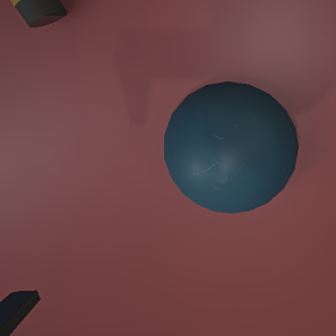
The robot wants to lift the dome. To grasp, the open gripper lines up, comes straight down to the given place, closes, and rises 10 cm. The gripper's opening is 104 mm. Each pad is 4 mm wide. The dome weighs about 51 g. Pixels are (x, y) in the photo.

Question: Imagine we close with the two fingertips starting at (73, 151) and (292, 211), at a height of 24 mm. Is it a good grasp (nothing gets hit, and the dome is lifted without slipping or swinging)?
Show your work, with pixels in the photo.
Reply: Way in: clear.
The fingers overlap it by 8 mm from their tips.
They meet a corner or a slope.
That's too steep for friction to hold.
Answer: No.
